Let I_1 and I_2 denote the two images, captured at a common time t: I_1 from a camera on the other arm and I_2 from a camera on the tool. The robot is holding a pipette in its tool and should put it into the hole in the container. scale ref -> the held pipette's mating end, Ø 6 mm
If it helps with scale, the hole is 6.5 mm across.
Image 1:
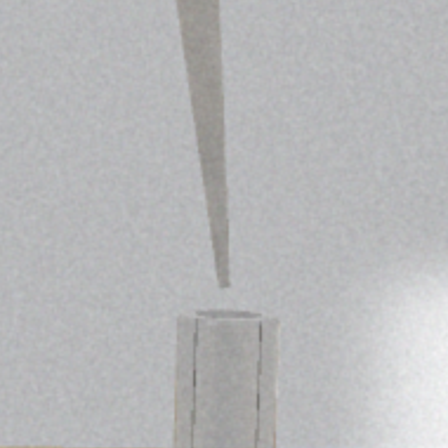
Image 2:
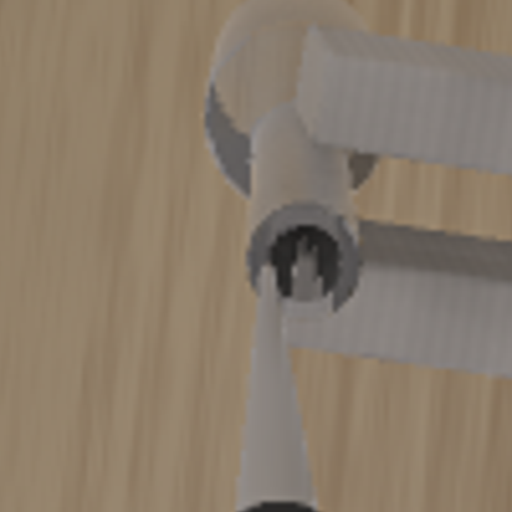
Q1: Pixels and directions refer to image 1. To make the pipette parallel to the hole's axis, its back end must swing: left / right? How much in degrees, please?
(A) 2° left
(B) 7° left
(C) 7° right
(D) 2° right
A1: C
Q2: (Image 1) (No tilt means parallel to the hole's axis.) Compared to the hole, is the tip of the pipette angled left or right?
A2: Right.
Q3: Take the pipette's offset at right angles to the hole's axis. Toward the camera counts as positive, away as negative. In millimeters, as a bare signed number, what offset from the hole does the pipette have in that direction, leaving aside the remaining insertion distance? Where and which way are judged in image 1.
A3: -3.2
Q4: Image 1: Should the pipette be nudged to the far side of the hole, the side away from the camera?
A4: No
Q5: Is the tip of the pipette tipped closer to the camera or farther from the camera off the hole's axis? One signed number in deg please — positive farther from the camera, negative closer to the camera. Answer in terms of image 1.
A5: 3
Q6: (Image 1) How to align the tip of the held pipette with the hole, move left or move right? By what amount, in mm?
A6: right, 0.5 mm
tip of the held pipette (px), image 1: (224, 287)
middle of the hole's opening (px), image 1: (228, 314)
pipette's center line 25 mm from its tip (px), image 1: (201, 33)
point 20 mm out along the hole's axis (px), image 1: (235, 107)
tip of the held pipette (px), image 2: (267, 270)
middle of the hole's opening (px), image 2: (304, 263)
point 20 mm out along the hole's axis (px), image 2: (307, 335)
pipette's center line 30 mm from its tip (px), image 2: (274, 445)
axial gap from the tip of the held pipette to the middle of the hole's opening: 2.3 mm
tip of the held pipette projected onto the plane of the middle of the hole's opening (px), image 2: (267, 262)
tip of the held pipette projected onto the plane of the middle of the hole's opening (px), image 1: (223, 310)
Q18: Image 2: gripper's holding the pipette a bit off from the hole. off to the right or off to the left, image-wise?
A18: to the left
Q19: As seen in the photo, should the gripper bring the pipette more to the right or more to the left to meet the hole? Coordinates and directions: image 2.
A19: It should bring it more to the right.
